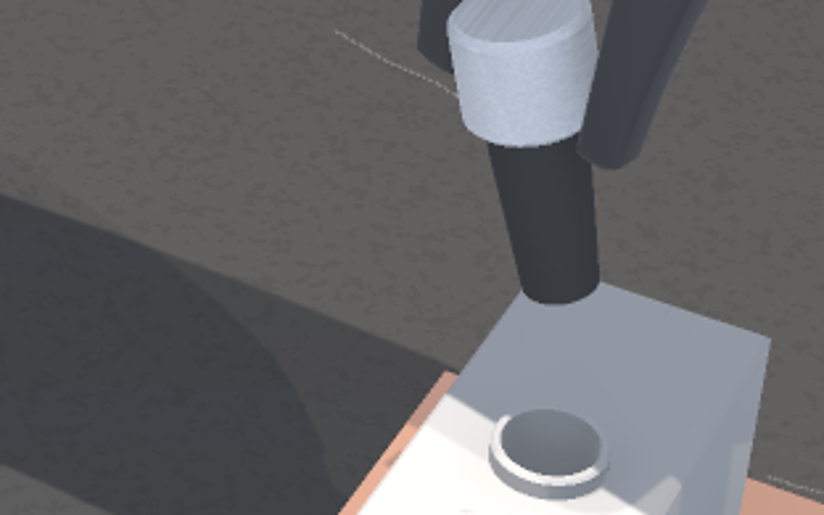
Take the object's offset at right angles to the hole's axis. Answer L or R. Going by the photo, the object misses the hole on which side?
L
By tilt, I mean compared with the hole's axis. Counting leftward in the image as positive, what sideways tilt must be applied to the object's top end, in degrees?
-13°
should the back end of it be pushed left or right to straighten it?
right
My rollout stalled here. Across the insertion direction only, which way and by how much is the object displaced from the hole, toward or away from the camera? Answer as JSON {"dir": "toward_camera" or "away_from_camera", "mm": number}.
{"dir": "away_from_camera", "mm": 3}
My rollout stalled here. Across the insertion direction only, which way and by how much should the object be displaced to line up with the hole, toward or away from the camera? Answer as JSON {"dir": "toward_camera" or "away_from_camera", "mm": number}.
{"dir": "toward_camera", "mm": 3}
